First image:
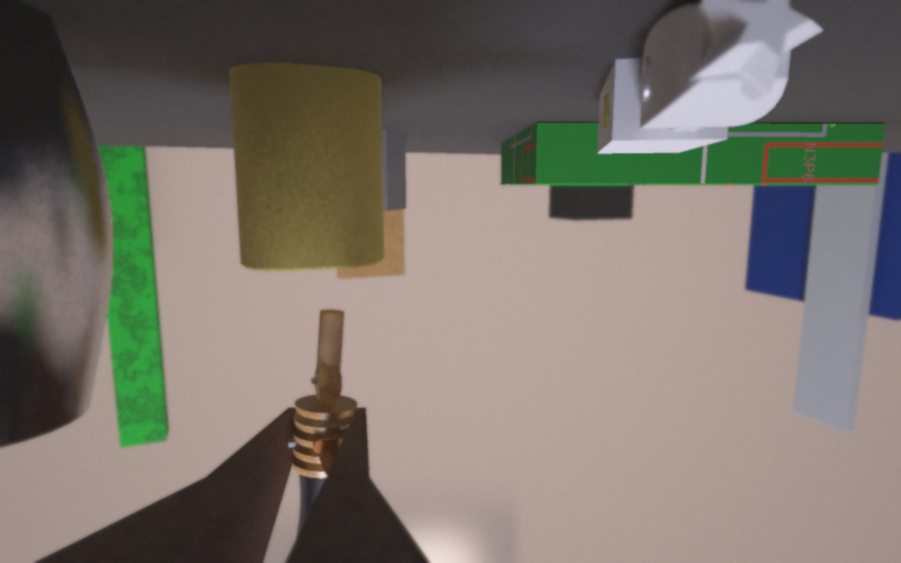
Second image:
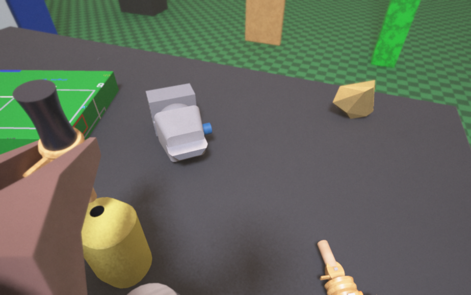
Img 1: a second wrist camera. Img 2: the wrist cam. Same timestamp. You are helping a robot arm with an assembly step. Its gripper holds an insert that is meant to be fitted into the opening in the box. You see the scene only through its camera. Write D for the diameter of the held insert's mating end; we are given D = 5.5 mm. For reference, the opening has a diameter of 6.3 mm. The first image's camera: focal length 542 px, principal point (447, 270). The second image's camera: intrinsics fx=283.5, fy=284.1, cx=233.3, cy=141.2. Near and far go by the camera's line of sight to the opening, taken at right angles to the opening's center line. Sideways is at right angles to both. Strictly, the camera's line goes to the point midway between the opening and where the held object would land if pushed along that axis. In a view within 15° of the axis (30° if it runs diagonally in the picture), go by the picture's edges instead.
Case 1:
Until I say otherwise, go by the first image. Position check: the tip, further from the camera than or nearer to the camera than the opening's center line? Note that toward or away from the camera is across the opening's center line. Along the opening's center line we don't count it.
Nearer
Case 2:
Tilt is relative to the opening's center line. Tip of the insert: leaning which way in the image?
Right
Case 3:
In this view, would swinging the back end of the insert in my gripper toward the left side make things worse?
Yes
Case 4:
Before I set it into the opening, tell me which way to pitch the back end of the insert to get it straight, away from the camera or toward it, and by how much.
Away from the camera by 4°
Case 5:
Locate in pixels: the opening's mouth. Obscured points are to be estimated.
(337, 259)
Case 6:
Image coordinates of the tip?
(332, 310)
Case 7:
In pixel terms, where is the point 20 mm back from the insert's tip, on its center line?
(326, 397)
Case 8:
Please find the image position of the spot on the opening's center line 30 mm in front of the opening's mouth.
(341, 385)
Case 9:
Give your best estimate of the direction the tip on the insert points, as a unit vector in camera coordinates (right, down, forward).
[0.08, -1.00, -0.06]
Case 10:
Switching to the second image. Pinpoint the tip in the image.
(90, 197)
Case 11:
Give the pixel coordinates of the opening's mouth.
(97, 211)
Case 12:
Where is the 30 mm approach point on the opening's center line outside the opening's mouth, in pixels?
(73, 165)
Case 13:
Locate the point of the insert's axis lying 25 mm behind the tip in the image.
(70, 160)
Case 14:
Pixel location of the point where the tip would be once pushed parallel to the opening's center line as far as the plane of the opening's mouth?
(98, 213)
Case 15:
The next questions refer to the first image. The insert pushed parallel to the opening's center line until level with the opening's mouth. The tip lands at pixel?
(330, 259)
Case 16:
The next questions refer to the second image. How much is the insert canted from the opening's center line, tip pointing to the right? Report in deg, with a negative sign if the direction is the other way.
0
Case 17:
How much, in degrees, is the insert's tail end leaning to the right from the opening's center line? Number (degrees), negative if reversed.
0
